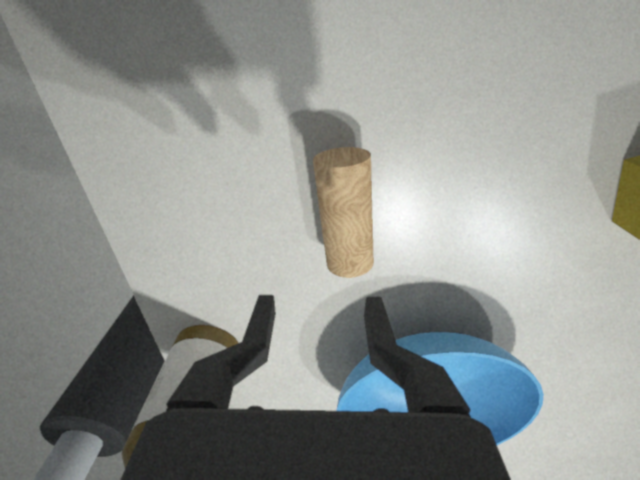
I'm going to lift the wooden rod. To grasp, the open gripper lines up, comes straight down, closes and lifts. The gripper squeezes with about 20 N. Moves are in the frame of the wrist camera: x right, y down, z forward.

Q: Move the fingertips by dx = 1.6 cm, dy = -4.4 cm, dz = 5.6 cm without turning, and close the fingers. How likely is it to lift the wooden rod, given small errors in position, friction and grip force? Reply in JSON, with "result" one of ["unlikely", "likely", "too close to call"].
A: {"result": "likely"}

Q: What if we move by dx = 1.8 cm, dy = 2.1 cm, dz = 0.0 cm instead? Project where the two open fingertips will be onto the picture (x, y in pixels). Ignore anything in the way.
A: (316, 353) and (406, 355)

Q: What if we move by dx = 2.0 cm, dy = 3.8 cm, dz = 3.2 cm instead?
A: (321, 364) and (393, 365)

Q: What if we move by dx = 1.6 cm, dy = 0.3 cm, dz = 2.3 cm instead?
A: (313, 302) and (390, 303)

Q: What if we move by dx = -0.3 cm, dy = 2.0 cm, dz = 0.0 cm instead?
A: (267, 350) and (356, 352)
